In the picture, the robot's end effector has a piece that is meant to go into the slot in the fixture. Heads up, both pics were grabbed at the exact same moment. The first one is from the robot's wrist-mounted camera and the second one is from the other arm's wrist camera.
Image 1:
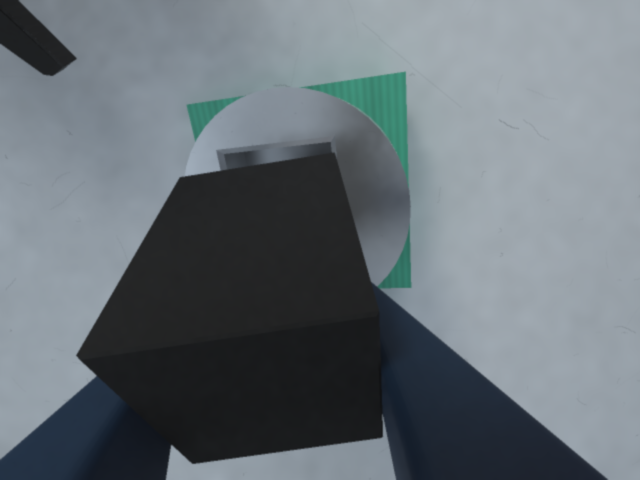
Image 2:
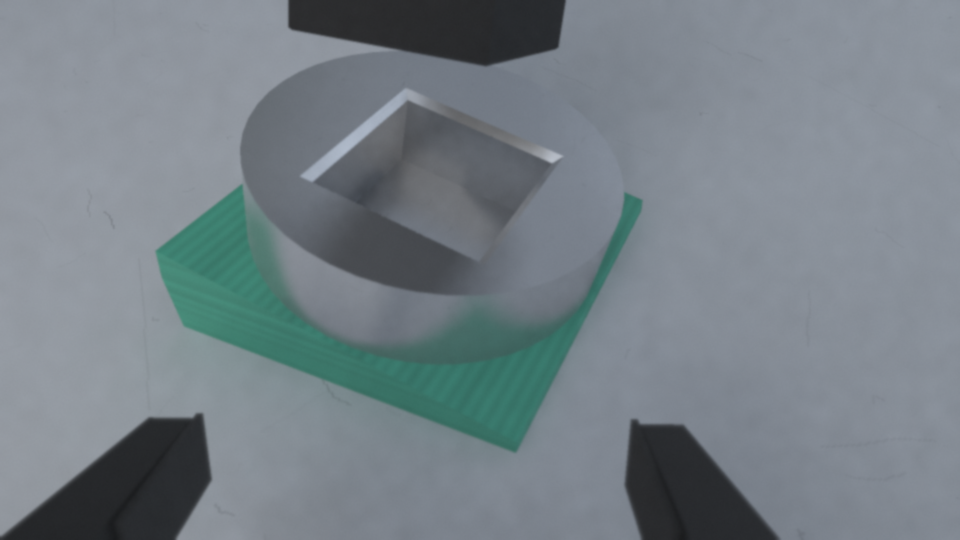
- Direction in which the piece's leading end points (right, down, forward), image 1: [-0.08, -0.61, 0.79]
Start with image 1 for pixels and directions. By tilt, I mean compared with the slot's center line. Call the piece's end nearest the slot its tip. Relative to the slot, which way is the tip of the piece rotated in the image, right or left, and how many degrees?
Left, 14 degrees
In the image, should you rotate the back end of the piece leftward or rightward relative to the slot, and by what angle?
Leftward, 14°
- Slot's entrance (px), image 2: (440, 165)
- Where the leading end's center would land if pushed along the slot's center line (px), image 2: (418, 156)
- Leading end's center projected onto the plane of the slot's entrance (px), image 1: (297, 202)
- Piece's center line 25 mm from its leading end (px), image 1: (270, 291)
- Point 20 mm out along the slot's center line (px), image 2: (453, 87)
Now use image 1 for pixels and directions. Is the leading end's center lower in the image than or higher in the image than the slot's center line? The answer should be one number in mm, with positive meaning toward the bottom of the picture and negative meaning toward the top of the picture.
-0.8
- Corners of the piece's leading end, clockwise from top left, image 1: (182, 177), (333, 153), (345, 265), (229, 283)
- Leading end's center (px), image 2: (433, 40)
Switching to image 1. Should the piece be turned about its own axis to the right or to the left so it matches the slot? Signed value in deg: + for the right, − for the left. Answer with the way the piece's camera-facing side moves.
0
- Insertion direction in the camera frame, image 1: [0.17, -0.36, 0.92]
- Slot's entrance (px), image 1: (282, 203)
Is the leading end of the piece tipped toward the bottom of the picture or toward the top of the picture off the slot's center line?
Up
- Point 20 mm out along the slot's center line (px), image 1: (265, 220)
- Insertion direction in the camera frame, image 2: [-0.17, 0.68, 0.72]
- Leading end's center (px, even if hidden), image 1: (274, 226)
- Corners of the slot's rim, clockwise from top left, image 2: (312, 175), (408, 93), (553, 157), (480, 255)
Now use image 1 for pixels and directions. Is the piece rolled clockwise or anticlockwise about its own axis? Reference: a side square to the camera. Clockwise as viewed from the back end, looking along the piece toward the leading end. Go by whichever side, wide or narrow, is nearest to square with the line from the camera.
Anticlockwise
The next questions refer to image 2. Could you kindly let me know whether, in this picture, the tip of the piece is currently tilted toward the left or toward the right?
The tip is tilted toward the right.
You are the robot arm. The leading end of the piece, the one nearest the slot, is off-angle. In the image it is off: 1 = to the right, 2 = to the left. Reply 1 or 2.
1
